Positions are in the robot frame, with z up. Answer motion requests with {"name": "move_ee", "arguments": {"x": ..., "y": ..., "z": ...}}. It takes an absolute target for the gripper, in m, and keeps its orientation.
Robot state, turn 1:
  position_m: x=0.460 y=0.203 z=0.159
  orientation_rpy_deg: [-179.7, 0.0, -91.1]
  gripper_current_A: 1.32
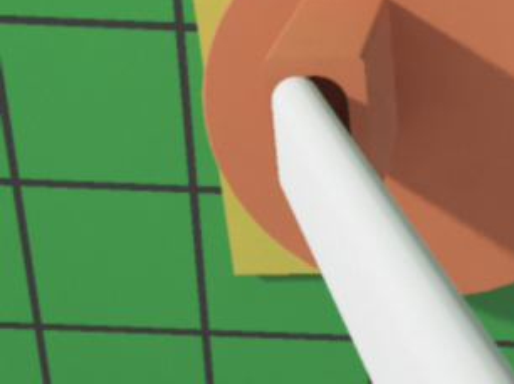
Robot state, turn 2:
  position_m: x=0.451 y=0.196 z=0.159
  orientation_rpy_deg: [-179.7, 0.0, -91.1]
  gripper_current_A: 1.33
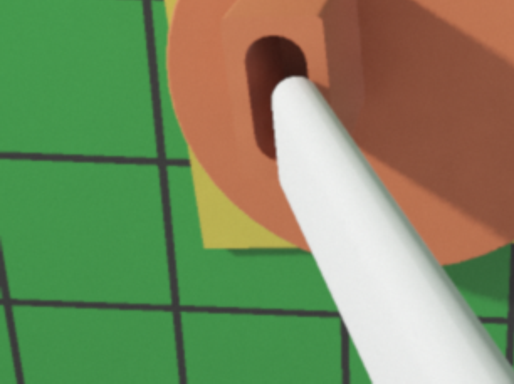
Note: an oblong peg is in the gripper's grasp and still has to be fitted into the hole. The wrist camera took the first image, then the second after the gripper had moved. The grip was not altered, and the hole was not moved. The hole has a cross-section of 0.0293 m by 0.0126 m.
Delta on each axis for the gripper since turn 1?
x=-0.009 y=-0.007 z=0.000

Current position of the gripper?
x=0.451 y=0.196 z=0.159
